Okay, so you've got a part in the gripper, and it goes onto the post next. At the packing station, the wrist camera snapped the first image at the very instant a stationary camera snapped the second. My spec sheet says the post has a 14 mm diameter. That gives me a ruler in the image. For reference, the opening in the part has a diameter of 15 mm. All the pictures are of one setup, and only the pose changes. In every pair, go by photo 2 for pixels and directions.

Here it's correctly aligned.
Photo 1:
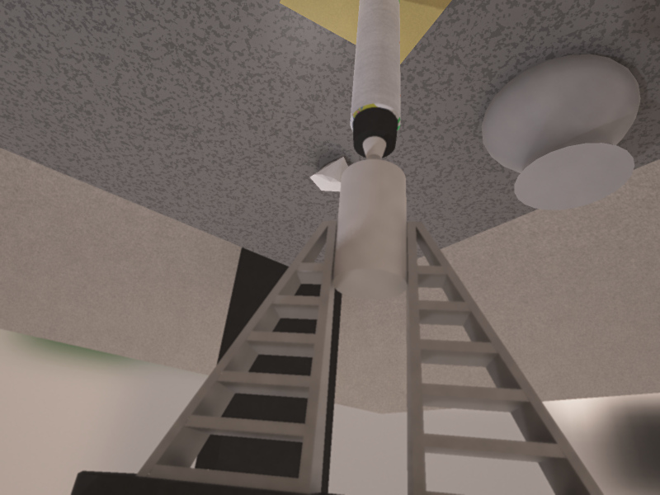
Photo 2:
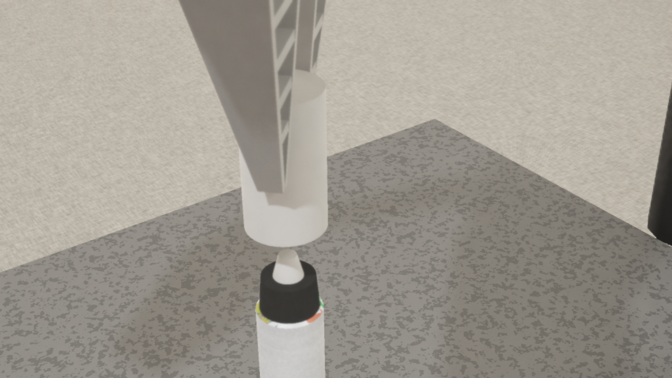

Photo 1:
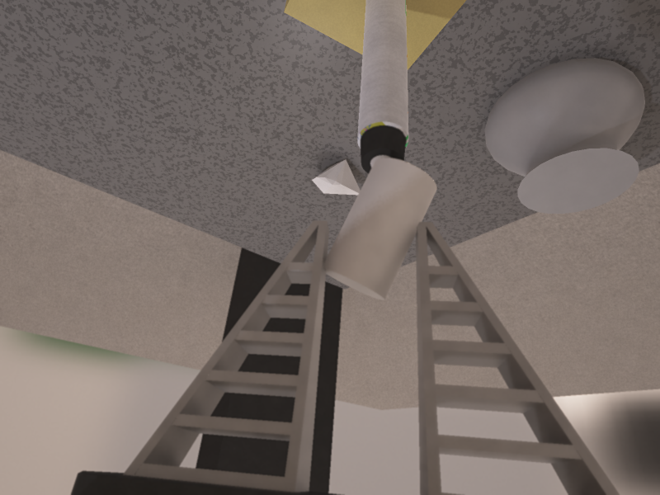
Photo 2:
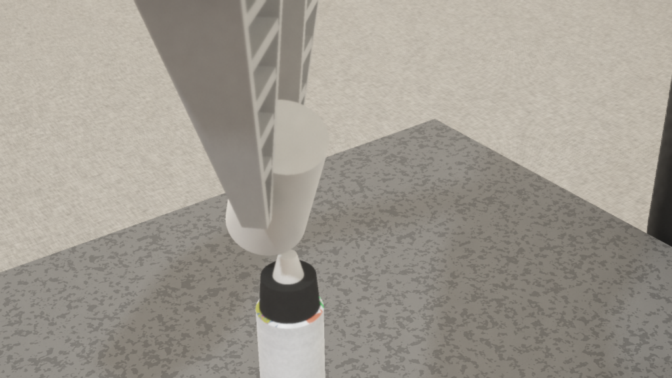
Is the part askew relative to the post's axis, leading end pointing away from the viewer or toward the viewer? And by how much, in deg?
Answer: Away, 27°
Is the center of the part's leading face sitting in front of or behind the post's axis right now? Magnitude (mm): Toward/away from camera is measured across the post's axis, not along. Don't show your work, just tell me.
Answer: Behind, 8 mm
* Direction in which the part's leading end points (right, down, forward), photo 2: [-0.17, 0.54, 0.83]
